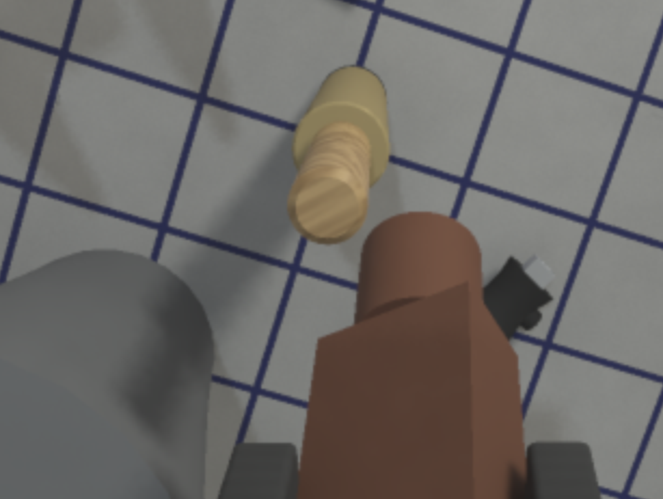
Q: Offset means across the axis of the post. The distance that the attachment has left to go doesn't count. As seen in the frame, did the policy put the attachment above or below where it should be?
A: Below

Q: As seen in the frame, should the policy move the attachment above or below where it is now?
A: Above

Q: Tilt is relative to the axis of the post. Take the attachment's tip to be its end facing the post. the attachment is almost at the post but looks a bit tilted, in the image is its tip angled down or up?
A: its tip is angled up.

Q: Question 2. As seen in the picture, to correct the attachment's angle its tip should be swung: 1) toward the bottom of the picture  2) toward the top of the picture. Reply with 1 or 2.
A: 1

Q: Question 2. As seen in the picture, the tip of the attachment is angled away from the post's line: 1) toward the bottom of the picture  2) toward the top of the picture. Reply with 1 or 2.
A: 2

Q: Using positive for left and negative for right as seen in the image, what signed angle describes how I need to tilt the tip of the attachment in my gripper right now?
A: 3.4°

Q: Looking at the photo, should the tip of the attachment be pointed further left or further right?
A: It should be pointed further left.

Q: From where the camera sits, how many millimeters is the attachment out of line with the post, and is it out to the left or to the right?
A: 13.2 mm, to the right

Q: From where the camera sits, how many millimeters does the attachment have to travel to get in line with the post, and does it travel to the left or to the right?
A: 13.2 mm, to the left

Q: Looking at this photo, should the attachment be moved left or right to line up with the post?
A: It should be moved left.
